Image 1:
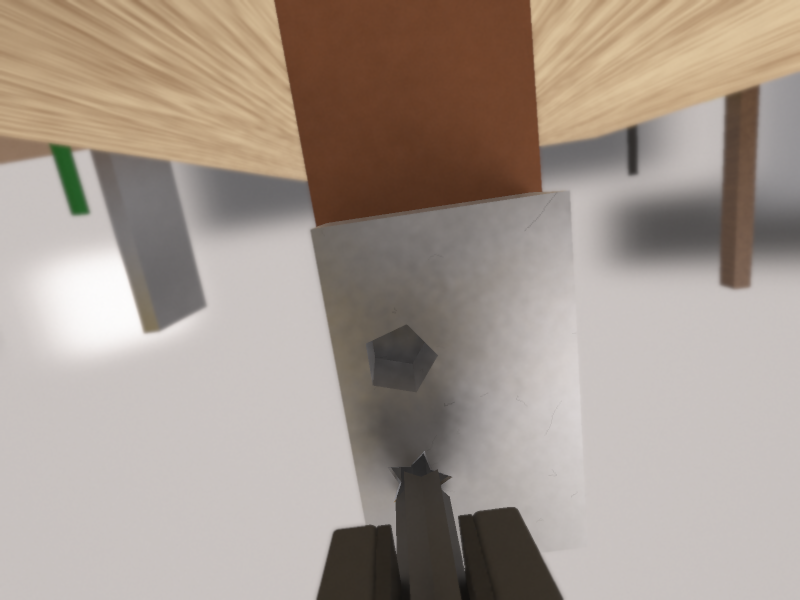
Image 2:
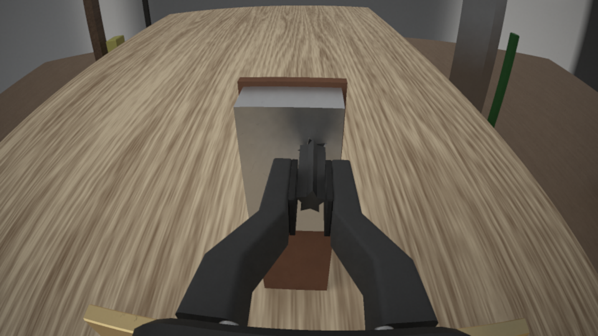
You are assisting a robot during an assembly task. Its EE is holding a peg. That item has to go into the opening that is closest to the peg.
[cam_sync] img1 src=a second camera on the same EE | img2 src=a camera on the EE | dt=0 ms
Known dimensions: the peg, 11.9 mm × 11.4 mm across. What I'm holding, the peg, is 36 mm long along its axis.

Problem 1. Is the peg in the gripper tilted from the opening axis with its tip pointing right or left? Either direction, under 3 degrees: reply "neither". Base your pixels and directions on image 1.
neither

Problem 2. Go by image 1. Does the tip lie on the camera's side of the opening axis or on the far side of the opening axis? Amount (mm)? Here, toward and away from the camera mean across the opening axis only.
Far side, 1.4 mm

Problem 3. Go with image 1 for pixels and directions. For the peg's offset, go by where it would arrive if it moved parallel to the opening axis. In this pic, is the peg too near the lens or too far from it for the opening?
Too far

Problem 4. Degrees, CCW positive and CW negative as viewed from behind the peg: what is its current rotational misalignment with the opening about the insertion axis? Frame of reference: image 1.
-22°

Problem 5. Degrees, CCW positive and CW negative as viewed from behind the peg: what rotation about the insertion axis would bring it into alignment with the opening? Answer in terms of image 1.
22°

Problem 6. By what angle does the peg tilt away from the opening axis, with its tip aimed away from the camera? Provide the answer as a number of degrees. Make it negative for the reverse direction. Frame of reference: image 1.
0

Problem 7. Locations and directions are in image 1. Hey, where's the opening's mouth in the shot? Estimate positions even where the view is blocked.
(418, 481)

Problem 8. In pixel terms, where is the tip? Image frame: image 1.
(422, 490)

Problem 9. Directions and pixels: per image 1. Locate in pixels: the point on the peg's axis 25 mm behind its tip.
(433, 594)

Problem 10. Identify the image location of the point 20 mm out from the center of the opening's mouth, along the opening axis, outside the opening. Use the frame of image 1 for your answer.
(425, 555)

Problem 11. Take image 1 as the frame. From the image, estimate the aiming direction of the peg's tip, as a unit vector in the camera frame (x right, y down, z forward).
[0.00, -0.23, 0.97]

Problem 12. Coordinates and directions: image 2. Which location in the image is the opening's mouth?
(313, 150)

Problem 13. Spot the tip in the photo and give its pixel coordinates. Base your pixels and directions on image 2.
(312, 149)

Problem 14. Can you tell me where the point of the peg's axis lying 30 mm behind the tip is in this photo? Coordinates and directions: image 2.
(311, 192)

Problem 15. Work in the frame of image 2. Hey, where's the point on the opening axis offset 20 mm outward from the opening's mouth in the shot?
(313, 176)

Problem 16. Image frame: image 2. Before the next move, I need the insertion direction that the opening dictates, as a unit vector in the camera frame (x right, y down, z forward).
[0.05, -0.61, 0.79]

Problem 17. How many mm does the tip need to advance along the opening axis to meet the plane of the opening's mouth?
1.3 mm

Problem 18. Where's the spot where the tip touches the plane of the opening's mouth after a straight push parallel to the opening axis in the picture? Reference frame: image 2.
(312, 147)

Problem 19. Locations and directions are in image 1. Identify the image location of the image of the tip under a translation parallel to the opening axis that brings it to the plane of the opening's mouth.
(421, 486)
